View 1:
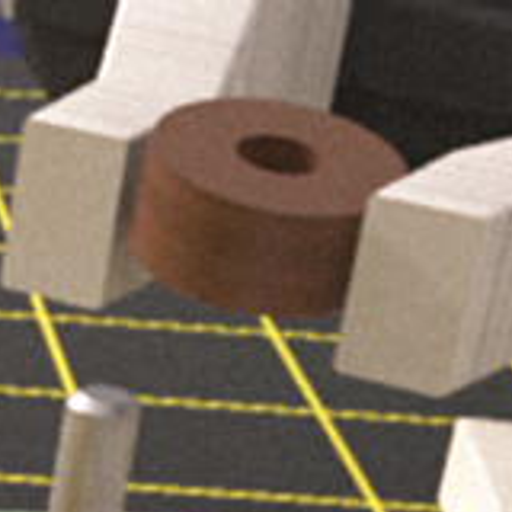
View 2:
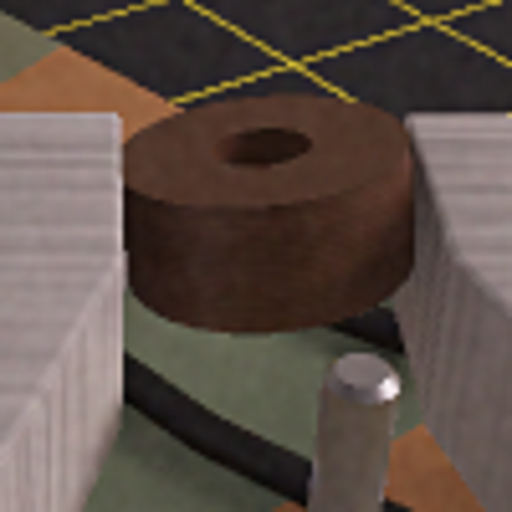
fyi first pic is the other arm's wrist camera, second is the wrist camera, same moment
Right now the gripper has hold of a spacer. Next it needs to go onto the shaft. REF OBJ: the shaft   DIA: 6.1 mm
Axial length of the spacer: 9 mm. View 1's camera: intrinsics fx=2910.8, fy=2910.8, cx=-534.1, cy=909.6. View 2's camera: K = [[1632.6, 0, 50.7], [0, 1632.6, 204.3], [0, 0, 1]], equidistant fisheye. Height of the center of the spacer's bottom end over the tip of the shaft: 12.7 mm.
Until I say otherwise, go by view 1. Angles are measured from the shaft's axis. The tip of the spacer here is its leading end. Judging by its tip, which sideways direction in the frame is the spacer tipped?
Left
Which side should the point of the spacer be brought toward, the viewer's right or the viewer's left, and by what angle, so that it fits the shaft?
The viewer's right, 4°
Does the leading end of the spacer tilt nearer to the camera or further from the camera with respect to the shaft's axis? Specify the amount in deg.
further, 11 degrees
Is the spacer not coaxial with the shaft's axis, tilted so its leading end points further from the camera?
yes
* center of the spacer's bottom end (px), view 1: [250, 257]
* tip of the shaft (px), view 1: [105, 394]
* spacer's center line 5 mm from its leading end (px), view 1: [265, 201]
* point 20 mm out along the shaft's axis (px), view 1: [146, 158]
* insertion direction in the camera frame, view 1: [-0.06, 0.87, 0.49]
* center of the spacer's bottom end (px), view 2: [272, 268]
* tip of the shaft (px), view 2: [363, 370]
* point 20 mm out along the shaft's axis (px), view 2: [389, 144]
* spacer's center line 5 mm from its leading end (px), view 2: [266, 202]
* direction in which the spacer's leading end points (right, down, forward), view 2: [0.14, 0.91, 0.38]
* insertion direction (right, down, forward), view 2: [0.01, 0.85, 0.53]
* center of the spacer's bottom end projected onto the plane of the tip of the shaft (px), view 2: [260, 409]
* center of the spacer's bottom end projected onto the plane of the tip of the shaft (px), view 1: [221, 405]
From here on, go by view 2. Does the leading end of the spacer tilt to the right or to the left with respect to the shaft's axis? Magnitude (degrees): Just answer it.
right, 9 degrees
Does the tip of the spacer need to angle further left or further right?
Further left
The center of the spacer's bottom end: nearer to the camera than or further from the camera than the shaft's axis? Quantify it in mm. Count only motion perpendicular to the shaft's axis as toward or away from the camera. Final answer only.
nearer, 6.1 mm
